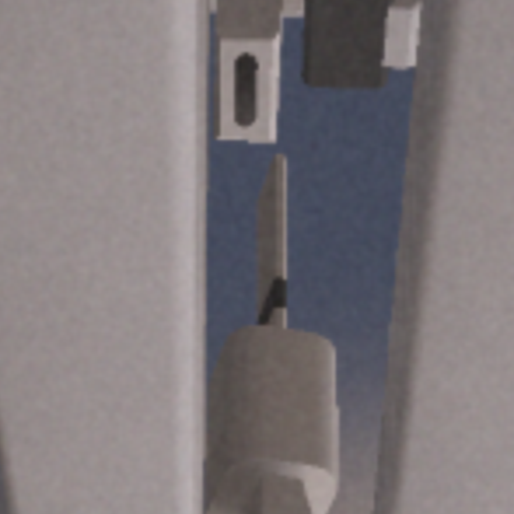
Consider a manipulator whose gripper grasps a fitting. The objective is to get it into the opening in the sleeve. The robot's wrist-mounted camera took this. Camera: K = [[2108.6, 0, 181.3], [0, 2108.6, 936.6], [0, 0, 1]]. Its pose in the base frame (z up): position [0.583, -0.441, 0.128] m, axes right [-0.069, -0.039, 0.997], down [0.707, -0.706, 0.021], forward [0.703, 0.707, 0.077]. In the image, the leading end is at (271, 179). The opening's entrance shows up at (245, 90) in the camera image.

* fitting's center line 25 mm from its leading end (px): (270, 505)
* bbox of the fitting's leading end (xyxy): [255, 152, 287, 206]
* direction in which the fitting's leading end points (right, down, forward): [0.02, -0.91, 0.42]
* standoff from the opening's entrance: 4.9 mm
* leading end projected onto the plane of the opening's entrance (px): (273, 131)

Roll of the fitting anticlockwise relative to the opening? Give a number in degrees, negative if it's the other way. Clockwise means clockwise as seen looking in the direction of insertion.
-13

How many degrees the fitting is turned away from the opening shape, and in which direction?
13° clockwise

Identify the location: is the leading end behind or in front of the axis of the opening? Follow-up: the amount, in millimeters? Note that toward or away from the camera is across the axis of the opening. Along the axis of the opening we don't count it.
behind, 2.8 mm

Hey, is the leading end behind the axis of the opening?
yes

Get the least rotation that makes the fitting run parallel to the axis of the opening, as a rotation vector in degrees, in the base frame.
[3, 1, -9]

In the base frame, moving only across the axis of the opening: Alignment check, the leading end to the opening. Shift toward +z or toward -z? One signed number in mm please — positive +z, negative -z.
-2.1

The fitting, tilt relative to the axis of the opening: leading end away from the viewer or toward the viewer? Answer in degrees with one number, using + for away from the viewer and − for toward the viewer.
-9

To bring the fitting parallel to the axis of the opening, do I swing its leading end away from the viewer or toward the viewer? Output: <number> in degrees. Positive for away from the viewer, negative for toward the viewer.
9

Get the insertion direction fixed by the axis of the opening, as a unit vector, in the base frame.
[-0.21, 0.98, 0.08]

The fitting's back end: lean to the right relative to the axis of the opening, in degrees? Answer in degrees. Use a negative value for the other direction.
2

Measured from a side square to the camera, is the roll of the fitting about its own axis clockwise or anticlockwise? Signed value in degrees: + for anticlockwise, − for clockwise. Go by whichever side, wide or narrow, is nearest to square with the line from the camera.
-15
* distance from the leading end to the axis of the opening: 3.5 mm
